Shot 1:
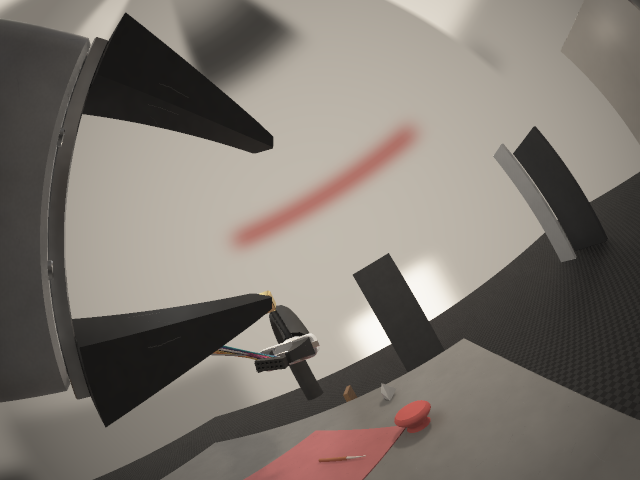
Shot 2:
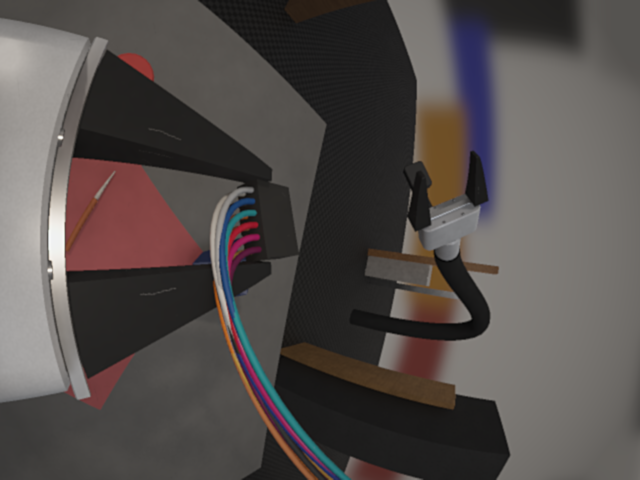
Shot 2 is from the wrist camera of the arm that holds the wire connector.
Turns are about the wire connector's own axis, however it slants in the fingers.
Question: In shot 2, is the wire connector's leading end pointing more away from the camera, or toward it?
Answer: Away
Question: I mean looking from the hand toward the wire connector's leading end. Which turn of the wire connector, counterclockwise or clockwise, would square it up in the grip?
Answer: Clockwise
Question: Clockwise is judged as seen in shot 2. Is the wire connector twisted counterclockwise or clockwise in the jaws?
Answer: Counterclockwise
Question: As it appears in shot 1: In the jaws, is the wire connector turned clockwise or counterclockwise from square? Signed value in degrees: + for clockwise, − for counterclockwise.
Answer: +11
